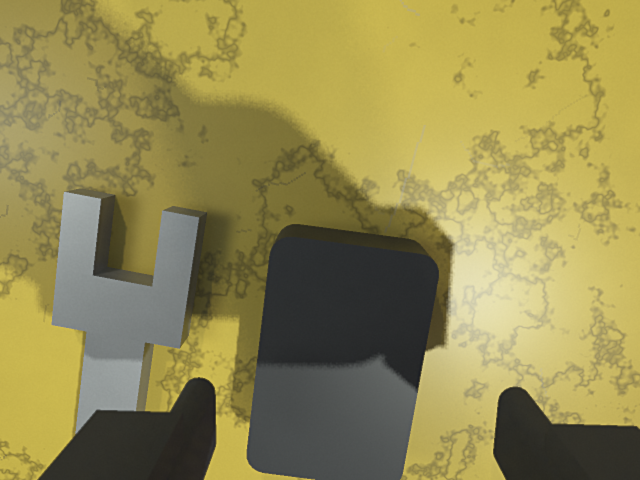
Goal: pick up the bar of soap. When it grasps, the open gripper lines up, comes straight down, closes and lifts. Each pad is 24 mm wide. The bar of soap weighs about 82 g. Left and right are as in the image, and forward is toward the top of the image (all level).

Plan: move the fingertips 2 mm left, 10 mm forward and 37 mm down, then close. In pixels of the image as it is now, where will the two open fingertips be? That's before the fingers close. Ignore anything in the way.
(232, 334) and (456, 340)

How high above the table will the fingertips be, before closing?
11 mm

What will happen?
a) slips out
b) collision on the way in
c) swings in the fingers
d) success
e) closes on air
d

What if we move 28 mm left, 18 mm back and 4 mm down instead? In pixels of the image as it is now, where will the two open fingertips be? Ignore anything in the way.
(127, 465) and (391, 473)

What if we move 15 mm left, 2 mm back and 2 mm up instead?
(160, 425) and (441, 433)

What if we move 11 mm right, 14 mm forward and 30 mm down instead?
(268, 331) and (504, 337)
